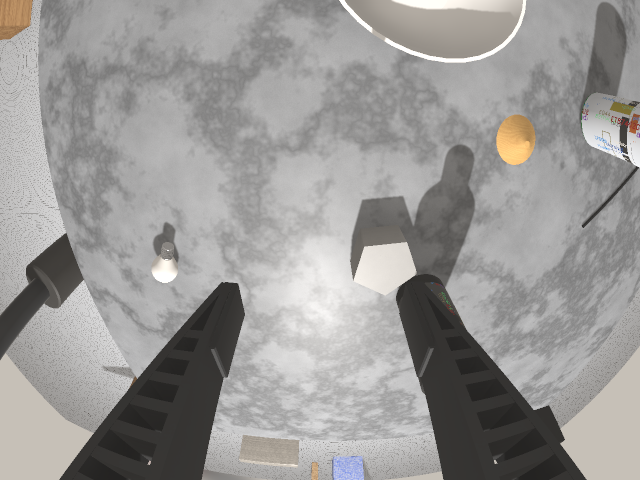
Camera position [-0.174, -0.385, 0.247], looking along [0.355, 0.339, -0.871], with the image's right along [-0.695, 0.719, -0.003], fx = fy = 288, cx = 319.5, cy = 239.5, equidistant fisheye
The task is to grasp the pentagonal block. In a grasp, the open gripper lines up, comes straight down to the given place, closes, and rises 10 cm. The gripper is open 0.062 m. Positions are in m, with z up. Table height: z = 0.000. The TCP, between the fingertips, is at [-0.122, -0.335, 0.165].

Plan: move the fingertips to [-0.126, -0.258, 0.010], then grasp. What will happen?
It's held firmly, and lifts cleanly.

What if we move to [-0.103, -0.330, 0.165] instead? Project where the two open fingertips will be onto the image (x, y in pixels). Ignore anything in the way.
[226, 327] and [371, 329]

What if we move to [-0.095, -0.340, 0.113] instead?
[228, 258] and [336, 258]

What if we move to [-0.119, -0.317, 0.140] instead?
[279, 287] and [406, 285]

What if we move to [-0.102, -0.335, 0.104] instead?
[246, 248] and [350, 248]

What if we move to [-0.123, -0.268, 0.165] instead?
[358, 368] and [472, 357]

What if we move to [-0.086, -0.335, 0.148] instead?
[210, 313] and [333, 316]

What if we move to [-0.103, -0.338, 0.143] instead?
[224, 286] and [354, 287]
